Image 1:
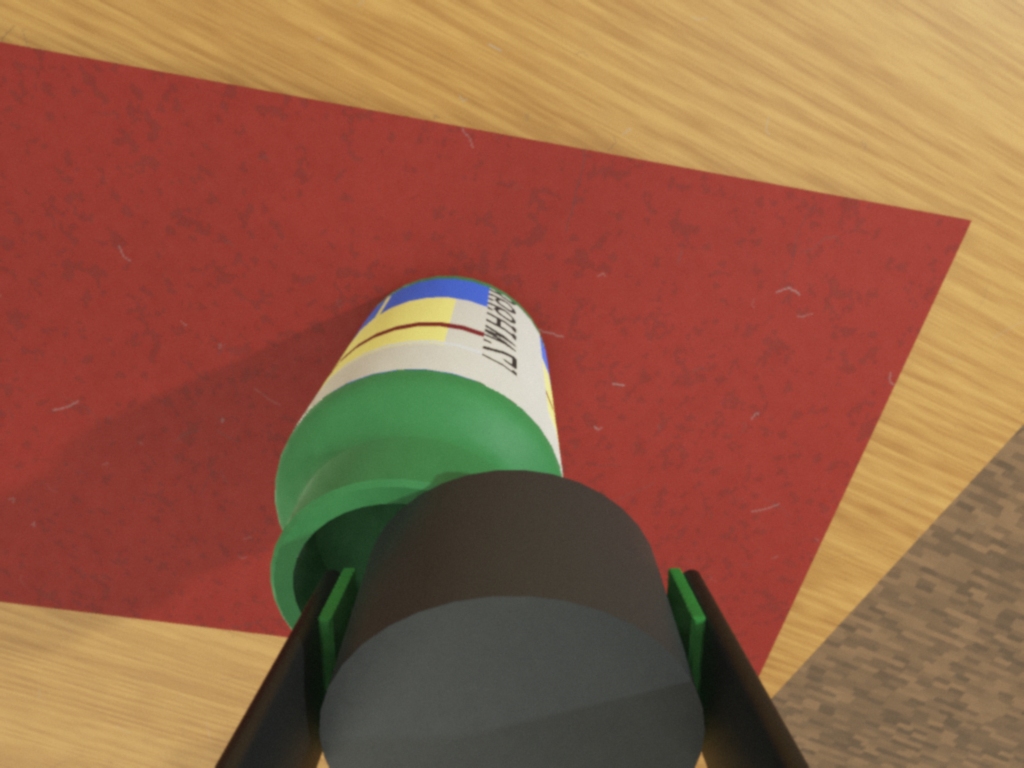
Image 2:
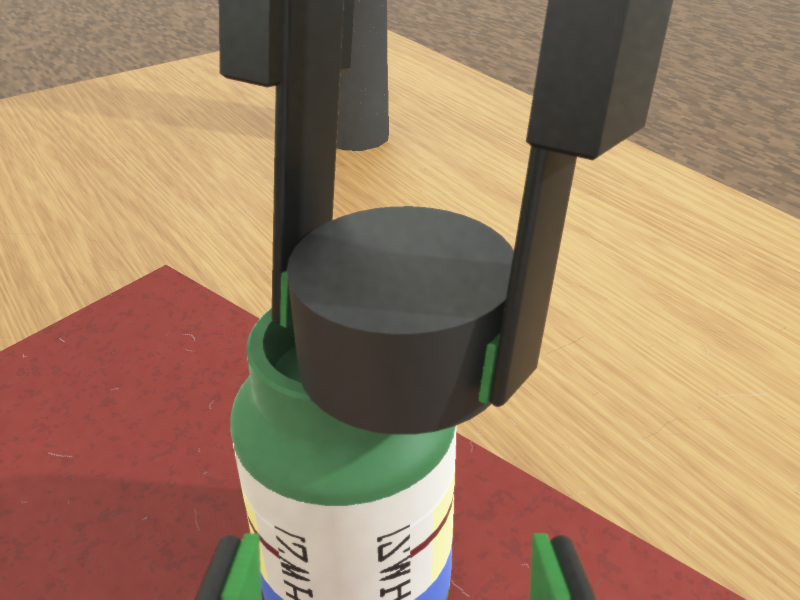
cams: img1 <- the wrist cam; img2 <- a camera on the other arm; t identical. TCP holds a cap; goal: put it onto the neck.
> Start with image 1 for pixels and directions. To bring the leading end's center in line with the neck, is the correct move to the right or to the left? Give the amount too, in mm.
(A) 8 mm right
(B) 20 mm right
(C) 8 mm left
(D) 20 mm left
D
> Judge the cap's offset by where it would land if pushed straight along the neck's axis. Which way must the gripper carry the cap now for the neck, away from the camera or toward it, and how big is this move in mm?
Away from the camera, 3 mm.
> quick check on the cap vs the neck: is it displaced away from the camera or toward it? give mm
toward the camera, 3 mm
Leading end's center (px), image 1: (512, 594)
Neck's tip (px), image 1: (401, 593)
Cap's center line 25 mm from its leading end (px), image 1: (511, 717)
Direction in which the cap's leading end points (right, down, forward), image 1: [0.00, -0.41, 0.91]
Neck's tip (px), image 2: (338, 336)
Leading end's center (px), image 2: (403, 359)
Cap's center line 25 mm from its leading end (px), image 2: (402, 277)
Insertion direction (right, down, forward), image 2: [0.02, 0.81, 0.59]
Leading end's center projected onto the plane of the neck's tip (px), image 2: (404, 360)
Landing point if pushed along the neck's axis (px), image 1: (512, 592)
